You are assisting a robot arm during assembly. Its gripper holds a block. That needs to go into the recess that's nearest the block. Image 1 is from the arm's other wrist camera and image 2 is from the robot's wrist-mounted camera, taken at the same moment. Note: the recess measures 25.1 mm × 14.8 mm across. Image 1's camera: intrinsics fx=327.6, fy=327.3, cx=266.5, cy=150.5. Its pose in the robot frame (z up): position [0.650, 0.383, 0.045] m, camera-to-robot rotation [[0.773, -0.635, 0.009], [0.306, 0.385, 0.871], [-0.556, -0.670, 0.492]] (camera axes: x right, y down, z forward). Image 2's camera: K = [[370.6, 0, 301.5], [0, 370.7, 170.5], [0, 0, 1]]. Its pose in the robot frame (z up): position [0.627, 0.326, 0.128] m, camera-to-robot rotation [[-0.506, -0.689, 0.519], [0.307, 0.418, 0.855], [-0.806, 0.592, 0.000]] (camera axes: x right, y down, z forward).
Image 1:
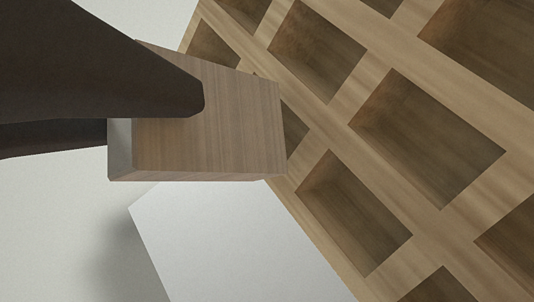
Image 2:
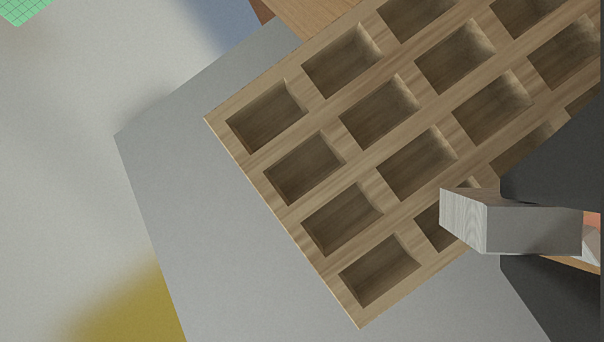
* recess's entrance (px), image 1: (265, 120)
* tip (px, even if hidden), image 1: (267, 133)
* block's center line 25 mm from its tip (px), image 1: (177, 120)
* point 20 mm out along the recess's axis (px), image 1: (206, 114)
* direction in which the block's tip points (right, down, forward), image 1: [0.72, 0.07, 0.70]
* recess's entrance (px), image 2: (455, 214)
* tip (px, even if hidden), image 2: (473, 206)
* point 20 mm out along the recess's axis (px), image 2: (484, 222)
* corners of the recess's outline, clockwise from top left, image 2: (412, 218), (472, 175), (497, 210), (438, 253)
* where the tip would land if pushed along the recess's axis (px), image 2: (468, 205)
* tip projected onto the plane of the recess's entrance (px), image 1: (277, 134)
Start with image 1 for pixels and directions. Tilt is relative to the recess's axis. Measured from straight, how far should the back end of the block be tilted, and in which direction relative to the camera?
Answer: 5°, toward the camera
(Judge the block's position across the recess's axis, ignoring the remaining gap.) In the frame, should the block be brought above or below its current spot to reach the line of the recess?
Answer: Above
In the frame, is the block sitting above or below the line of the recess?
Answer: Below
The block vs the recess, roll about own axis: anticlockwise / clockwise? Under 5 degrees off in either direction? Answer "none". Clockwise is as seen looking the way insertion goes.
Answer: clockwise
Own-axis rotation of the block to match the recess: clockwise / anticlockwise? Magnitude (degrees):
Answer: anticlockwise, 36 degrees
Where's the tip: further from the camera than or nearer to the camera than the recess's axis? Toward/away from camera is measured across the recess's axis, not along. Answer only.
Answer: nearer
